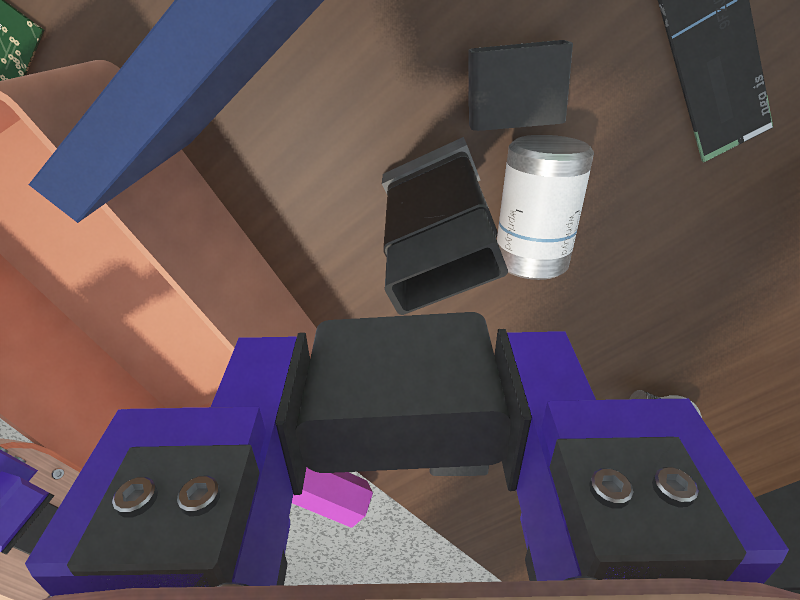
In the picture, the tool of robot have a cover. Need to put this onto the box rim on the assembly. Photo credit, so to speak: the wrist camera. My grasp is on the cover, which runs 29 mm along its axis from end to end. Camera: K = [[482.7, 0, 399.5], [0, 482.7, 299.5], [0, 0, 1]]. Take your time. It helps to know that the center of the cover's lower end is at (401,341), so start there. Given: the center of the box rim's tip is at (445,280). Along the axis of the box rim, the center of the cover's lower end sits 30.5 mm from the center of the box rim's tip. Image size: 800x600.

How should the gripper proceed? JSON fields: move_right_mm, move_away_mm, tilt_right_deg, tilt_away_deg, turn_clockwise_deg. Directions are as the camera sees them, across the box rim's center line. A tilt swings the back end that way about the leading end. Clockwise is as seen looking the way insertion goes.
{"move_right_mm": 12.3, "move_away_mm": 2.6, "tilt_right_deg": -1, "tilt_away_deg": -3, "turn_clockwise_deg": -21}

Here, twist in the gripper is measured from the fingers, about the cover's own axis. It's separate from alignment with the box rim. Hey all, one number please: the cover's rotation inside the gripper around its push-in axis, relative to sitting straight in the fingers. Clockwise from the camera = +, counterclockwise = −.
-3°

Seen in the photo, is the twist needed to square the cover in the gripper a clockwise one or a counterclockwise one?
It's a clockwise twist.

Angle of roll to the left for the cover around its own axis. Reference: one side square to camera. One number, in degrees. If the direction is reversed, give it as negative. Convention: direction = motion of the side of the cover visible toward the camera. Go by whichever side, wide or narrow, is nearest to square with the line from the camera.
+3

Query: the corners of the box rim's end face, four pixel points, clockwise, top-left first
(382,286), (496,241), (509,274), (399,316)

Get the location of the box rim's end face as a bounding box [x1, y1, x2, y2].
[382, 241, 509, 316]

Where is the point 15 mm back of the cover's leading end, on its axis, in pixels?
(402,388)

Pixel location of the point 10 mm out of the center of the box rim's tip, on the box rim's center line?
(448,299)

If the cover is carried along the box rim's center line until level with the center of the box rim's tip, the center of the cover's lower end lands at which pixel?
(402,276)

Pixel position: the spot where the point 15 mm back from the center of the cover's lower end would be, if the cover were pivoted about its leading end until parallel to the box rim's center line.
(401,385)
